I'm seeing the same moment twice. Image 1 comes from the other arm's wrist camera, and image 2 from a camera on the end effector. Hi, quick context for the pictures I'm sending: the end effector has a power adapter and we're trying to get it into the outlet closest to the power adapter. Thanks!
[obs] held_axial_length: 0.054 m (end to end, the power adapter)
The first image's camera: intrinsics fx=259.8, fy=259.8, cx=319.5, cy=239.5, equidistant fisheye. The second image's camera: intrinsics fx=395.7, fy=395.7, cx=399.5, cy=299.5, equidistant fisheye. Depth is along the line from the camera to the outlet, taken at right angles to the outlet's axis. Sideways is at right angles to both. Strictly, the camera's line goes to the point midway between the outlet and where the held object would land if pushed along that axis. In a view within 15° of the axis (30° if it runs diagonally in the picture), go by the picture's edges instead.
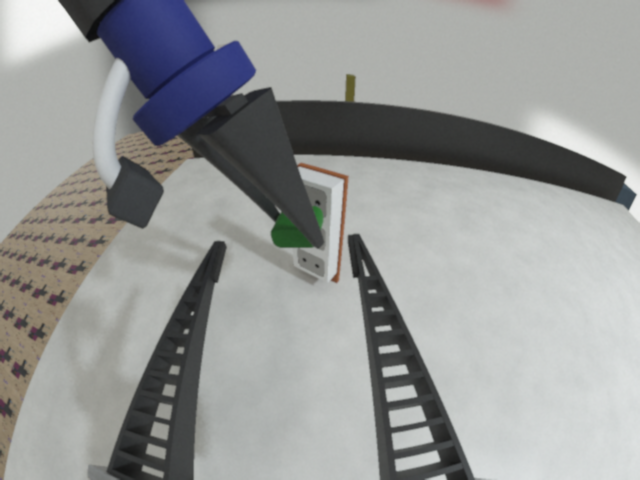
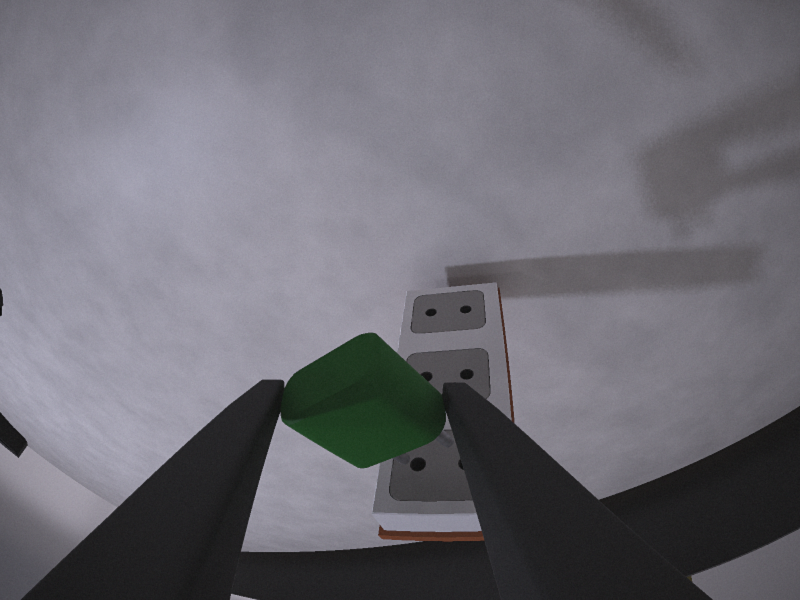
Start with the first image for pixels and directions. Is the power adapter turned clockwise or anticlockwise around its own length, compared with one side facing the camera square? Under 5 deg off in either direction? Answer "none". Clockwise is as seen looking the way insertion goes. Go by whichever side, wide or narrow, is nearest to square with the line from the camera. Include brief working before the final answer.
Across its leading end, its midline runs from (295, 206) to (318, 205)
Square to the camera, that would run from (295, 201) to (317, 210)
So it's rolled about 29° anticlockwise
=> Anticlockwise

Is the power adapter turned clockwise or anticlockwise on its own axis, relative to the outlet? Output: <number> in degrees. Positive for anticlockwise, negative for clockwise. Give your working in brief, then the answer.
Across its leading end, its midline runs from (295, 206) to (318, 205)
Matched to the outlet, that would run from (295, 204) to (318, 207)
So it's rolled about 10° anticlockwise
=> 10

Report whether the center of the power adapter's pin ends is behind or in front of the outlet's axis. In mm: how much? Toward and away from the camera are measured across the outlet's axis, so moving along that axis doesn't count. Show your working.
The first image: leading end at (306, 205), outlet at (309, 200)
The second image: leading end at (427, 451), outlet at (442, 463)
Let g be the gap along the axis, d the offset away from the first image's camera, and s the offset downward in the first image
s ≈ 2.7 mm
In the first image it looks 5.9 mm out along the axis: 0.72 g + 0.69 d = 5.9
In the second image it looks -4.0 mm across the axis (right is positive): 0.85 d - 0.52 s = -4.0
Solving: g = 11.1 mm, d = -3.1 mm
=> 3.1 mm in front

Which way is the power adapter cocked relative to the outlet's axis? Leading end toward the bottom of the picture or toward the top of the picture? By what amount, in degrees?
15 deg up

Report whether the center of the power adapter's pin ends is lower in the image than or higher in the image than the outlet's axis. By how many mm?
2.7 mm lower

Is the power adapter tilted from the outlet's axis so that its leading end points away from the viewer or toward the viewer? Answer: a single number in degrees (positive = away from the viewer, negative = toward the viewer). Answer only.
19
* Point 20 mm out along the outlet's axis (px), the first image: (297, 209)
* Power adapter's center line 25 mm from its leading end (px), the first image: (301, 219)
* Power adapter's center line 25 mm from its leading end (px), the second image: (385, 422)
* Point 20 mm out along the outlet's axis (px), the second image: (434, 438)
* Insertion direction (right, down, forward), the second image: [0.21, 0.77, 0.61]
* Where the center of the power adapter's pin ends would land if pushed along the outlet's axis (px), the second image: (431, 465)
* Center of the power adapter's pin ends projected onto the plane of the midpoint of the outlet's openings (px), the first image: (313, 200)

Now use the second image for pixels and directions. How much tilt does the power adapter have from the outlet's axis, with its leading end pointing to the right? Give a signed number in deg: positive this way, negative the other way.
24

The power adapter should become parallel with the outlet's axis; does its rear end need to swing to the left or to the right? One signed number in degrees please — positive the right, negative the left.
24
